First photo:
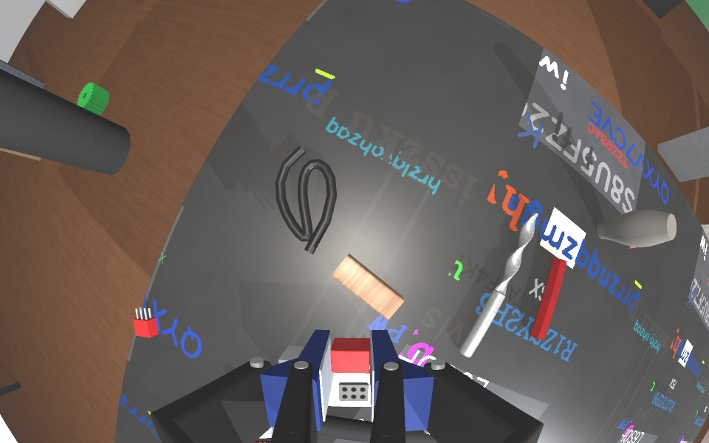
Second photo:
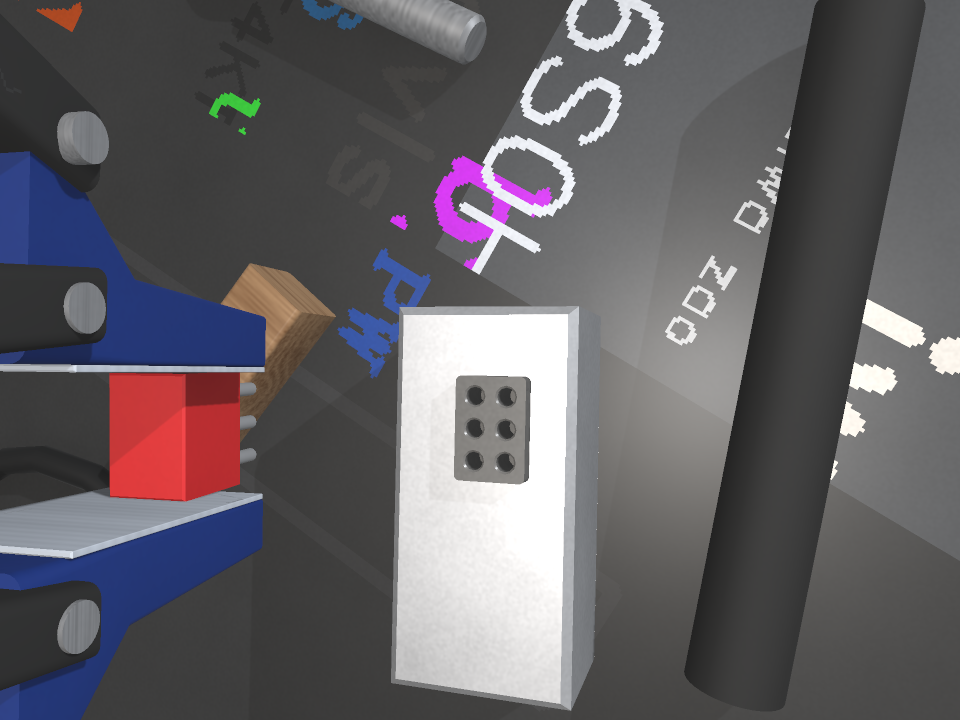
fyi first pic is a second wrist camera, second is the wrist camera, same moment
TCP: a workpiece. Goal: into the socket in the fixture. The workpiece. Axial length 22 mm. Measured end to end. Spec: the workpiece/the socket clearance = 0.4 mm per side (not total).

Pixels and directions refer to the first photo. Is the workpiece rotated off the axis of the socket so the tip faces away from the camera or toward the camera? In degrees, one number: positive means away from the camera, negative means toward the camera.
-4.3
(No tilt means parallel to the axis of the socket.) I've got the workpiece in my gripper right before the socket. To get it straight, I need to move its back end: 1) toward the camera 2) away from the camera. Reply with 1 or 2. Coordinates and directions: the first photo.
1
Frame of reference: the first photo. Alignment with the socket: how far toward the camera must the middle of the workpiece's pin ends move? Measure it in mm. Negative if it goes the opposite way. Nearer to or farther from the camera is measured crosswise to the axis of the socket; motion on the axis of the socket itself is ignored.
-37.6
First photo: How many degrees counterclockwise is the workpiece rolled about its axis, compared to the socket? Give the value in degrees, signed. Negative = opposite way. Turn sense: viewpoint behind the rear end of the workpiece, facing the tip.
0.5
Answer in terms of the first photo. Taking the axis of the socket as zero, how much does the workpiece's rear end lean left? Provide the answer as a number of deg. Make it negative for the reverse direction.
1.5
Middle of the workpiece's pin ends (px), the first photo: (353,341)
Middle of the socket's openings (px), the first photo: (353,393)
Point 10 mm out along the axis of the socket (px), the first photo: (353,402)
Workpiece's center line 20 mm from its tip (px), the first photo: (350,360)
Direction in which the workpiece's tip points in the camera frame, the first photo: [0.06, -0.02, 1.00]
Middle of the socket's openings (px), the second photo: (489,429)
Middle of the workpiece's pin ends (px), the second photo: (235,421)
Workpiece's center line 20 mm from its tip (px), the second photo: (153,435)
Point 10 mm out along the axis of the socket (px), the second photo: (469,434)
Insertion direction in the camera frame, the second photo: [0.30, 0.02, 0.95]
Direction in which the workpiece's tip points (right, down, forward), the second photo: [0.23, -0.02, 0.97]
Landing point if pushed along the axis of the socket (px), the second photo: (277,417)
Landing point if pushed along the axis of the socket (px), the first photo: (354,333)
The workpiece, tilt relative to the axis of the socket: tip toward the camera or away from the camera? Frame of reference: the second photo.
Away
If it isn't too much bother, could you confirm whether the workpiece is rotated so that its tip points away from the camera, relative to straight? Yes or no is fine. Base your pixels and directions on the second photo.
Yes
